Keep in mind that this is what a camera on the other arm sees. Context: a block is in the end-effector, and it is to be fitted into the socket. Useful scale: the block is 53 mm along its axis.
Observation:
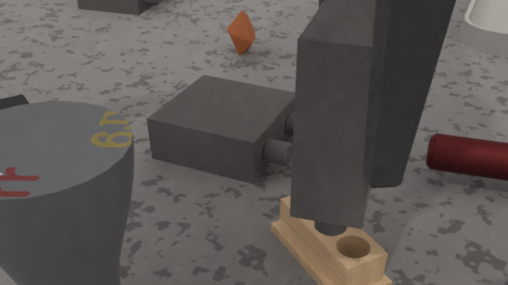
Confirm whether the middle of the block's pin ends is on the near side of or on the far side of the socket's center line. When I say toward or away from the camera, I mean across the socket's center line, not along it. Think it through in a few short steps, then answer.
Leading end at (337, 203), socket at (330, 224)
Gap along the axis ≈ 9.3 mm
Pushed straight in, it lands at (334, 229)
Its miss has a component of 4.2 px to the near side
Scale that way ≈ 2.14 px/mm
Offset = 4.2 / 2.14 = 2.0 mm
=> near side
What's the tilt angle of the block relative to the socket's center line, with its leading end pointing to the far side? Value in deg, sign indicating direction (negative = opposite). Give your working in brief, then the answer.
Leading end at (337, 203)
50 mm back along its center line: (356, 24)
If it were straight, that would be at (357, 25)
The difference has a component of 0.9 px to the far side
At about 1.44 px/mm, that's 0.9 / 1.44 = 0.6 mm
Its upper end leans asin(0.6 / 50) = 1° that way, so its leading end points to the near side
=> -1
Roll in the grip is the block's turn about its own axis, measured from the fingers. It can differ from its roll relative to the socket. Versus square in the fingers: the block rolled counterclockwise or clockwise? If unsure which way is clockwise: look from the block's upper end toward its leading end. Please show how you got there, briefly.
Across its leading end, its midline runs from (322, 200) to (352, 205)
Square in the fingers, that would run from (322, 204) to (352, 202)
So it's rolled about 22° clockwise
=> clockwise
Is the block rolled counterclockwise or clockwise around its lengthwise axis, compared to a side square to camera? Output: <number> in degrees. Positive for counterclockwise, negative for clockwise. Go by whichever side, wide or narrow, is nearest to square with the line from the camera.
-6
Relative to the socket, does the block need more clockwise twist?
No.
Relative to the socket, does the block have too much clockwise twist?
Yes.
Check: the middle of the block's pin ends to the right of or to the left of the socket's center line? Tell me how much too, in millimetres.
right, 1.2 mm
